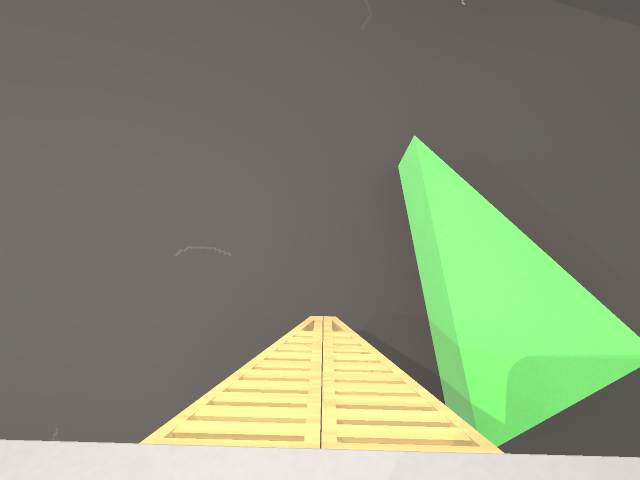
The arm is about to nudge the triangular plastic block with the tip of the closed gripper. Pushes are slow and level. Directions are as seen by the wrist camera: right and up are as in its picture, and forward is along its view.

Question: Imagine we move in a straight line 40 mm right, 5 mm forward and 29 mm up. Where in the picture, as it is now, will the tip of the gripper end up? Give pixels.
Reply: (475, 217)

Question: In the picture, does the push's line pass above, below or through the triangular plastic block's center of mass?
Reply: Above it

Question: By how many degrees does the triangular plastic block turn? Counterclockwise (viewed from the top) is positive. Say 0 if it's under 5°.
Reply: -26

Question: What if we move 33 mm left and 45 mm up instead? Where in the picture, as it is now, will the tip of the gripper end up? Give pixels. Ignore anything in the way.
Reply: (192, 153)
